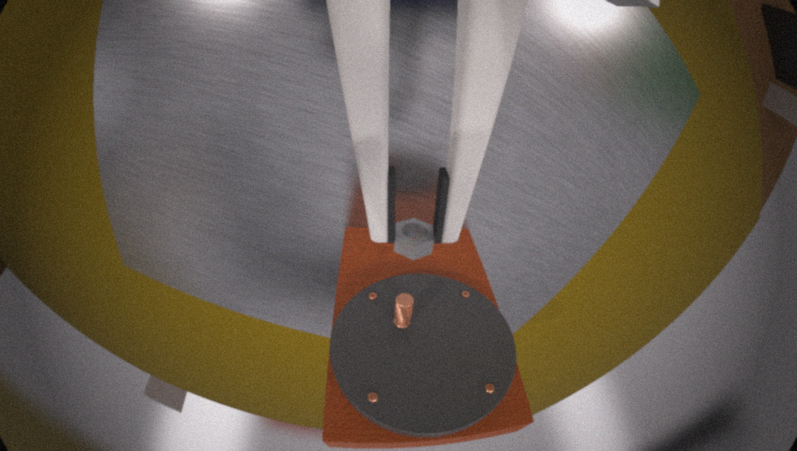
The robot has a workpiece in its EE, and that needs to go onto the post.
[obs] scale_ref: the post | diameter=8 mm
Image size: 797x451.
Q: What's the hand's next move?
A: Swing the workpiece's rear end 2° to the left, pivoting on its leading end. Shift the workpiece 2.7 mm further from the camera. Then slide it straight on.
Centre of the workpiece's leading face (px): [412, 246]
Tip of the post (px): [404, 299]
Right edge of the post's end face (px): [413, 300]
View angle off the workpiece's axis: 50°
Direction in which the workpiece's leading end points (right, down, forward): [-0.09, 0.80, 0.60]
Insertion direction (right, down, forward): [-0.06, 0.80, 0.60]
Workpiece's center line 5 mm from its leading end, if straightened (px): [413, 234]
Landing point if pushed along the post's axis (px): [405, 304]
